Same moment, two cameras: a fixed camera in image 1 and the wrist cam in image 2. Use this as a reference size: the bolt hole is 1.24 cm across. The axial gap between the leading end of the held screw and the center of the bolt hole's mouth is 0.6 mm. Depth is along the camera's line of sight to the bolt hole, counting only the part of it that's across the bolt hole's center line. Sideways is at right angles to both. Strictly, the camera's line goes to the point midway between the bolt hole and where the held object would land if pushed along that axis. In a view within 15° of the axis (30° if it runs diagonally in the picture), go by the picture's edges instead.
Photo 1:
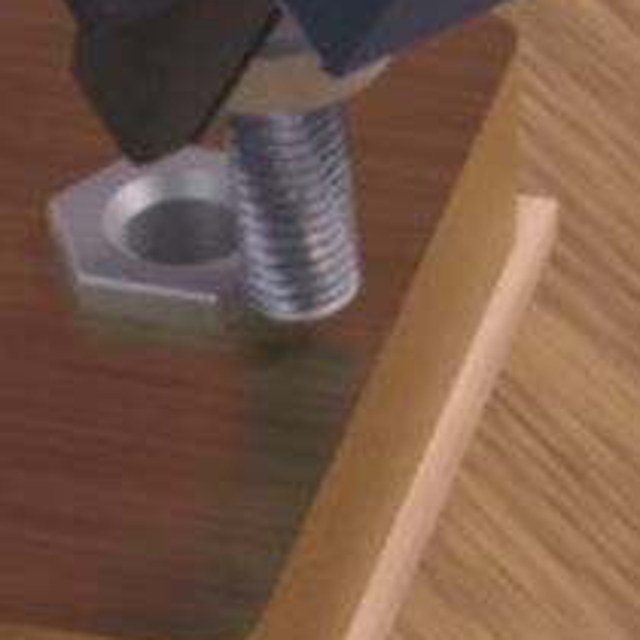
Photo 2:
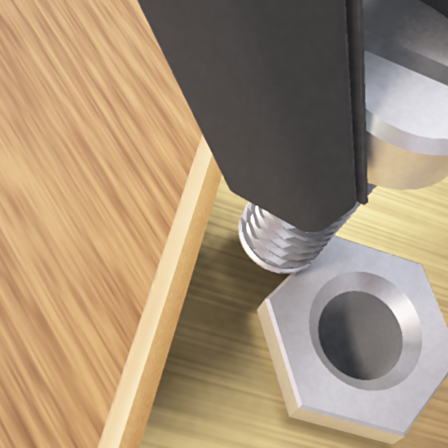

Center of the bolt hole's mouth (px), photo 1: (183, 217)
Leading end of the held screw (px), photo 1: (300, 285)
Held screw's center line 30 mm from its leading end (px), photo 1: (277, 46)
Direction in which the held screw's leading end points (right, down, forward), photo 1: [0.14, 0.75, 0.64]
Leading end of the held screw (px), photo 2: (278, 235)
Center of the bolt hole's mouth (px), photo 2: (367, 328)
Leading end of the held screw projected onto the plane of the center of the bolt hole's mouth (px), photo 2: (276, 237)
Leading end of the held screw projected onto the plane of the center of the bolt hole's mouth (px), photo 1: (300, 290)
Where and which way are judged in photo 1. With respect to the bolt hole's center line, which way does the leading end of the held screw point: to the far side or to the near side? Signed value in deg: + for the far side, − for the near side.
3.1
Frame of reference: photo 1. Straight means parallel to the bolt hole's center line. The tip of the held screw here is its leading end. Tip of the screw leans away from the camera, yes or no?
Yes
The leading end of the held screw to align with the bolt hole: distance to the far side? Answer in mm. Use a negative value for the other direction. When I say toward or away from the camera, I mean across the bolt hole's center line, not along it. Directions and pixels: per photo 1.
12.8
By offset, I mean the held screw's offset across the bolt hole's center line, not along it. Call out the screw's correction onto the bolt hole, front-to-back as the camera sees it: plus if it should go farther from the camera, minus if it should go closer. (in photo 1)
+12.8 mm
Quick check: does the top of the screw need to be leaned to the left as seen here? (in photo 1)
No.
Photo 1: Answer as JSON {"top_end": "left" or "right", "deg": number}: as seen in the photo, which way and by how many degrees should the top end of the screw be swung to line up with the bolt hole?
{"top_end": "right", "deg": 3.4}
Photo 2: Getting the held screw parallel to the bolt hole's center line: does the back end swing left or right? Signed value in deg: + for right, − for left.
-0.3
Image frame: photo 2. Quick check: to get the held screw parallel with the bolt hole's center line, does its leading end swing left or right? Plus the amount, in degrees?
Right, 0.3 degrees
